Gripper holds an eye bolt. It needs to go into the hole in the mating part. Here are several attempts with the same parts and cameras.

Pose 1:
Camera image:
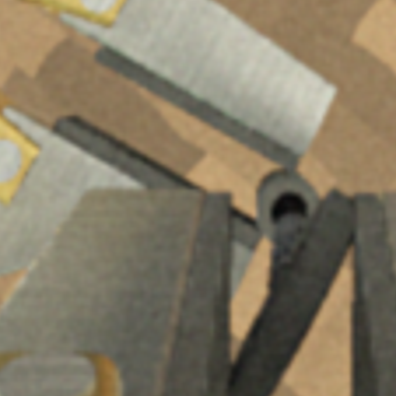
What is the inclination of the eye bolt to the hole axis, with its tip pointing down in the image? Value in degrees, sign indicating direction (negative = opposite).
-3

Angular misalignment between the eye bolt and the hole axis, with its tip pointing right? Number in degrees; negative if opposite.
+2

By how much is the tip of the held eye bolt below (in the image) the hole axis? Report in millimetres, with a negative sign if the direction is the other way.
+1

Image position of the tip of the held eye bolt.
(293,235)

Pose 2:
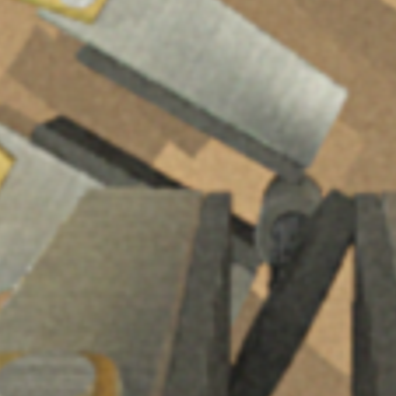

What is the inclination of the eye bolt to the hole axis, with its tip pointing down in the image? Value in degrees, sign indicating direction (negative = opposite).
0

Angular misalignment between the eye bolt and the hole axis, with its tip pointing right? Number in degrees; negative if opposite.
0

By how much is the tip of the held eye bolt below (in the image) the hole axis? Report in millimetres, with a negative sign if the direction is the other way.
0

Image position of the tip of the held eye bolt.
(293,235)

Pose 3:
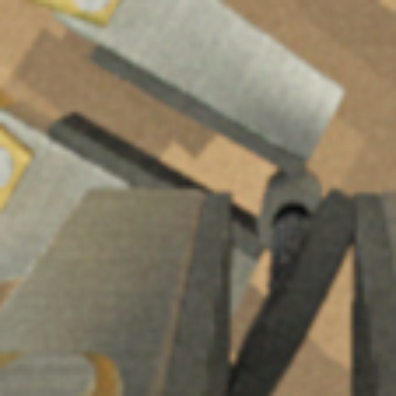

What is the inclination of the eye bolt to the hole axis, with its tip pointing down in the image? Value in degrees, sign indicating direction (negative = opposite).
0

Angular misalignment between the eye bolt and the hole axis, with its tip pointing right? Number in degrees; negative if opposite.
0

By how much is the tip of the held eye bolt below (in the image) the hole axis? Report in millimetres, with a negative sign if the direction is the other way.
0

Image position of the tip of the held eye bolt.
(293,235)
